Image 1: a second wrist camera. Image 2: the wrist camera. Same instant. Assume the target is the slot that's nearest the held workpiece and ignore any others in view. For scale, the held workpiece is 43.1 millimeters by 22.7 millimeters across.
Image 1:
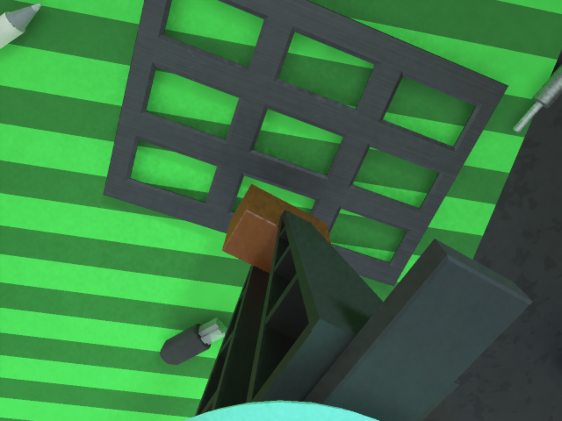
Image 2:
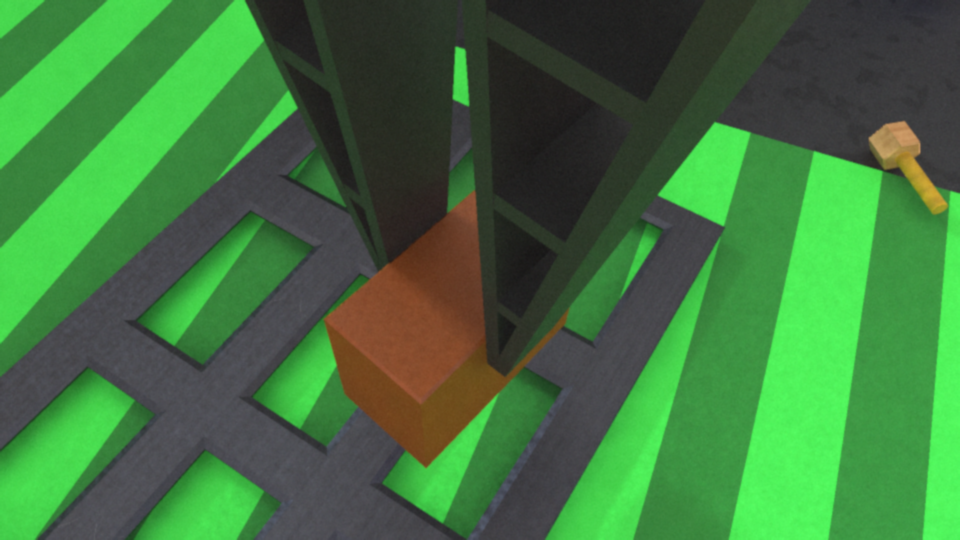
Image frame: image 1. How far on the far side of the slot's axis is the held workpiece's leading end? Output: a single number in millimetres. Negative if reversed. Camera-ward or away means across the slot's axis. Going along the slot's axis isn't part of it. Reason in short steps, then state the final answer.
Image 1: leading end at (278, 221), slot at (273, 206)
Image 2: leading end at (458, 359), slot at (475, 432)
Let g be the gap along the axis, d the offset away from image 1's camera, and s the offset to the right in image 1
s ≈ 2.5 mm
In image 1 it looks 7.5 mm out along the axis: 0.39 g + 0.92 d - 0.01 s = 7.5
In image 2 it looks 14.8 mm out along the axis: 0.38 g - 0.13 d + 0.91 s = 14.8
Solving: g = 31.2 mm, d = -5.1 mm
Final answer: -5.1

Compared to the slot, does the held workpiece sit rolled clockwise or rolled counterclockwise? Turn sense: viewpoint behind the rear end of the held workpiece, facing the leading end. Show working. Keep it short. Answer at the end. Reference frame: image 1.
Across its leading end, its midline runs from (241, 202) to (313, 239)
Matched to the slot, that would run from (239, 208) to (316, 234)
So it's rolled about 9° clockwise
Final answer: clockwise

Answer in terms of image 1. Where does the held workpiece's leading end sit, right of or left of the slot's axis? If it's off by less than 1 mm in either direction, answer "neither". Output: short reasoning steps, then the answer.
Leading end at (278, 221), slot at (273, 206)
Gap along the axis ≈ 30.9 mm
Pushed straight in, it lands at (277, 198)
Its miss has a component of 4.2 px right
Scale that way ≈ 1.72 px/mm
Offset = 4.2 / 1.72 = 2.4 mm
Final answer: right

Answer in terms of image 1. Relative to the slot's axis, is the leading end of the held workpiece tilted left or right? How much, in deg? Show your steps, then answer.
Leading end at (278, 221)
10 mm back along its center line: (278, 230)
If it were straight, that would be at (278, 230)
The difference has a component of 0.5 px left
At about 2.06 px/mm, that's 0.5 / 2.06 = 0.2 mm
Its rear end leans asin(0.2 / 10) = 1° that way, so its leading end points right
Final answer: 1° right

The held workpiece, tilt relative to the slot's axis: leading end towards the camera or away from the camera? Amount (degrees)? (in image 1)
1° towards
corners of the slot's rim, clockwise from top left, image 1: (244, 176), (316, 200), (301, 234), (231, 212)
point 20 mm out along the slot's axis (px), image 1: (273, 221)
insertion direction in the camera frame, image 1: [-0.02, -0.40, 0.92]
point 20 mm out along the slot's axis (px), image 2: (477, 396)
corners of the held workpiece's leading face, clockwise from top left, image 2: (348, 395), (486, 267), (561, 325), (426, 465)
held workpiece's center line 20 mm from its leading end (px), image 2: (459, 311)
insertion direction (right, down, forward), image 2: [-0.02, 0.56, 0.83]
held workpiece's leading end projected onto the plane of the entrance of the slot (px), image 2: (457, 419)

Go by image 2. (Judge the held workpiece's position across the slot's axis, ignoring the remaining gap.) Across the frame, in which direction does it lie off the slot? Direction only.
left

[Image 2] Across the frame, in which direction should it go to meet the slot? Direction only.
right
